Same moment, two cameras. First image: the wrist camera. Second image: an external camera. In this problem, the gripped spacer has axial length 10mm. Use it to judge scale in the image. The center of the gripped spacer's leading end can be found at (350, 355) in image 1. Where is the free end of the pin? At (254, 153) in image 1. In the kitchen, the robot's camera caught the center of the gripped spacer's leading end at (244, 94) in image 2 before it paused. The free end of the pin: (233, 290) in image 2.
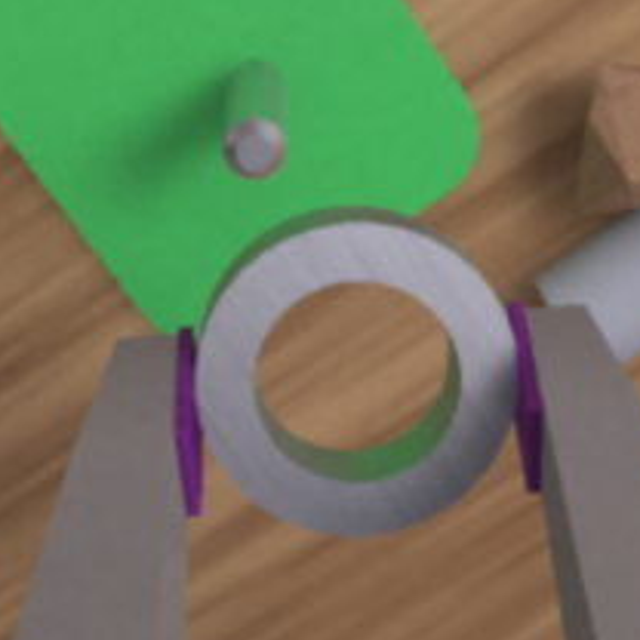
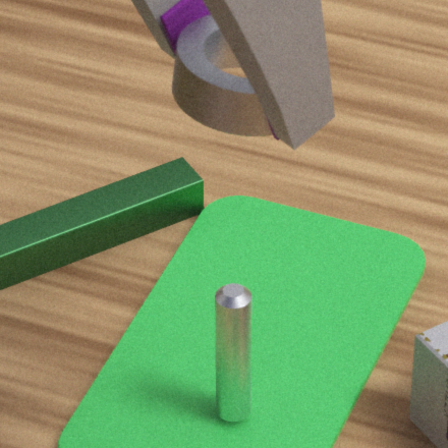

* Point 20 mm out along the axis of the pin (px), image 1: (254, 197)
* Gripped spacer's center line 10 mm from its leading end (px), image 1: (357, 382)
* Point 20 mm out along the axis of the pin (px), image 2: (233, 222)
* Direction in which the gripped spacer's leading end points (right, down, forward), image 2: [-0.06, 0.76, 0.65]
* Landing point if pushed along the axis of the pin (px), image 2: (243, 320)
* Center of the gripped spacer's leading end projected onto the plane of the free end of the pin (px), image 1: (328, 179)

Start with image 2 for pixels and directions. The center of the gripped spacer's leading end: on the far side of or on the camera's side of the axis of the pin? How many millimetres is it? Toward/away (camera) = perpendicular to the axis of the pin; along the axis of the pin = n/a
9.7 mm to the camera's side

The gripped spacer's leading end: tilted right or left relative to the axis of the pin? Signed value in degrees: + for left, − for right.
7

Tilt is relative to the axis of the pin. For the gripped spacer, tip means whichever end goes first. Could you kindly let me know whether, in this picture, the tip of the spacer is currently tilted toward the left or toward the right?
The tip is tilted toward the left.

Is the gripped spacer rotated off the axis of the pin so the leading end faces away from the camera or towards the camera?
Towards

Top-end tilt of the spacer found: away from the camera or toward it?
The top end is tilted 3° away from the camera.
